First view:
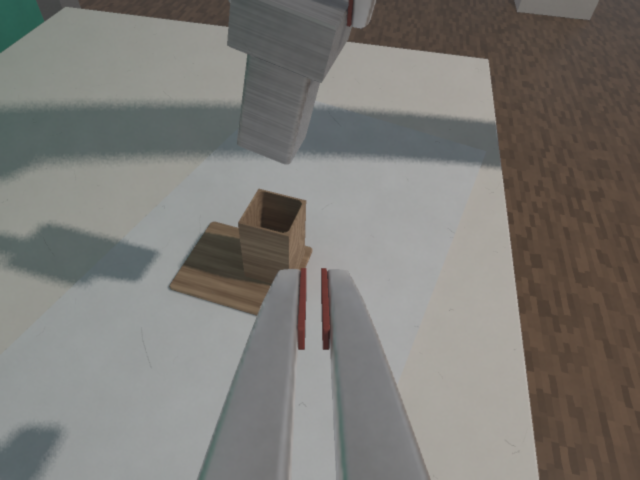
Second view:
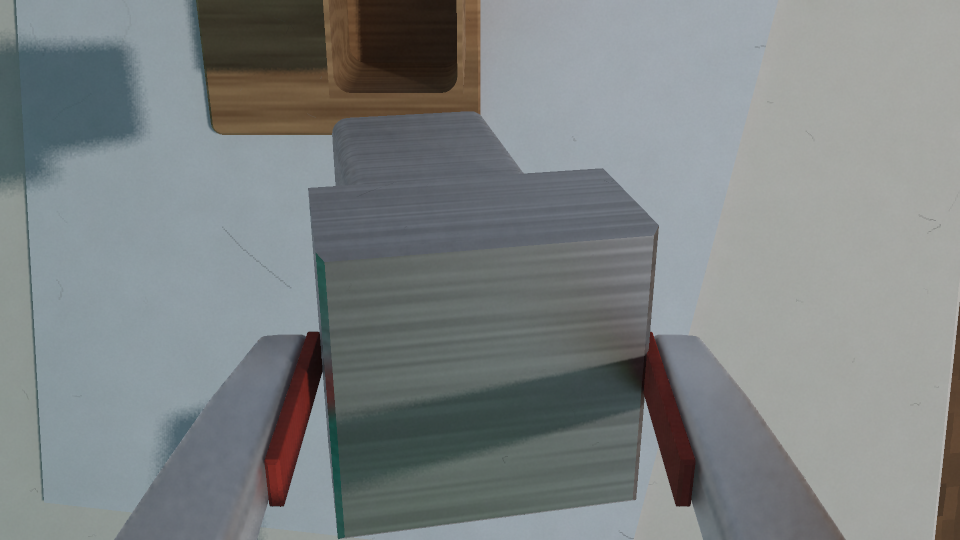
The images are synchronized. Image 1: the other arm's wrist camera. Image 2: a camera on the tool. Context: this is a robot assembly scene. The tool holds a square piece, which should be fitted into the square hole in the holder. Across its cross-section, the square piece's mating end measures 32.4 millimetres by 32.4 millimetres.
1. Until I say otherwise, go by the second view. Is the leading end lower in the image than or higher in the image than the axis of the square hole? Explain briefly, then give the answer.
Leading end at (411, 187), square hole at (393, 30)
Gap along the axis ≈ 79.0 mm
Pushed straight in, it lands at (428, 93)
Its miss has a component of 63.0 px toward the bottom of the picture
Scale that way ≈ 3.48 px/mm
Offset = 63.0 / 3.48 = 18.1 mm
Final answer: Lower
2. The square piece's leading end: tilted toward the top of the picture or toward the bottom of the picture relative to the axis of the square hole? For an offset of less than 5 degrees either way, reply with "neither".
neither
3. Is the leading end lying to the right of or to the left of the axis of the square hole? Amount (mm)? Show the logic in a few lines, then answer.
Leading end at (411, 187), square hole at (393, 30)
Gap along the axis ≈ 79.0 mm
Pushed straight in, it lands at (428, 93)
Its miss has a component of 33.4 px to the right
Scale that way ≈ 3.49 px/mm
Offset = 33.4 / 3.49 = 9.6 mm
Final answer: Right, 9.6 mm
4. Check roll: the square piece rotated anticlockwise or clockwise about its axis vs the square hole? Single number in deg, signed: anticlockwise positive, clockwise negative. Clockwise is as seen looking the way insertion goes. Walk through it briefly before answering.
Across its leading end, its midline runs from (335, 192) to (485, 182)
Matched to the square hole, that would run from (335, 192) to (485, 182)
So it's rolled about 0°
Final answer: 0
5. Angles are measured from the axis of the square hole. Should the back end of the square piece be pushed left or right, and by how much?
Left, 11°
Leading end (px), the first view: (272, 138)
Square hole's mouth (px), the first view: (272, 211)
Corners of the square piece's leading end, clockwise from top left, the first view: (257, 113), (307, 133), (288, 166), (234, 144)
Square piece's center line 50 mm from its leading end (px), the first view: (287, 60)
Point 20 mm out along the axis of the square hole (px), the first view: (271, 191)
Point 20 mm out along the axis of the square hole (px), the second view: (387, 45)
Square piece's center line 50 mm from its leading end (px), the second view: (450, 286)
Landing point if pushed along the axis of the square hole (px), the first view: (276, 231)
